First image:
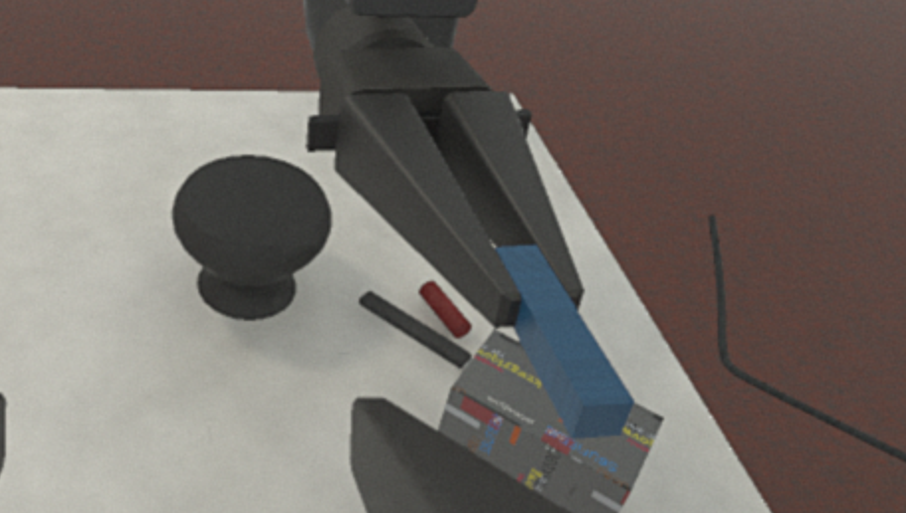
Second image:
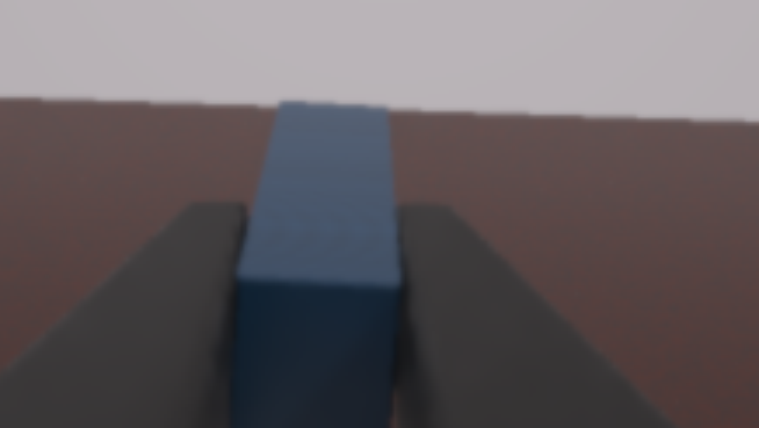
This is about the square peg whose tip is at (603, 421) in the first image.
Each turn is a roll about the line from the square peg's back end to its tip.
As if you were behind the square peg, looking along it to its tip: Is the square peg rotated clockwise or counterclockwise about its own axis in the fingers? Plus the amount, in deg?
2° clockwise
